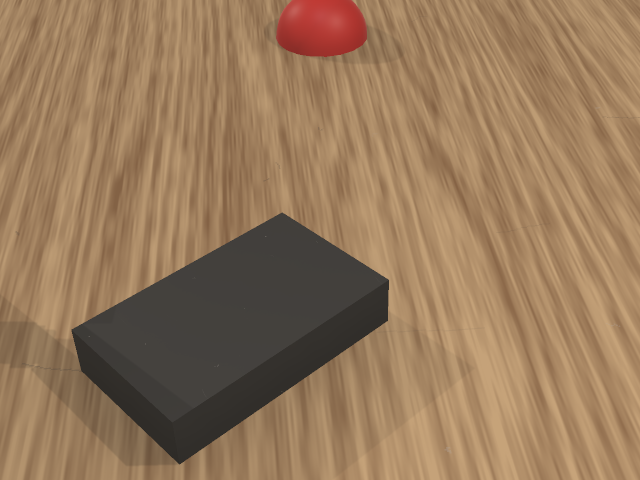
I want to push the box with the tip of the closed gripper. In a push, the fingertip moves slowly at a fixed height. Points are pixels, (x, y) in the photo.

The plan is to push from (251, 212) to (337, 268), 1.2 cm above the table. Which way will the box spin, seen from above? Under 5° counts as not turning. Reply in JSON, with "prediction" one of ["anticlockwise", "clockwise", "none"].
{"prediction": "clockwise"}
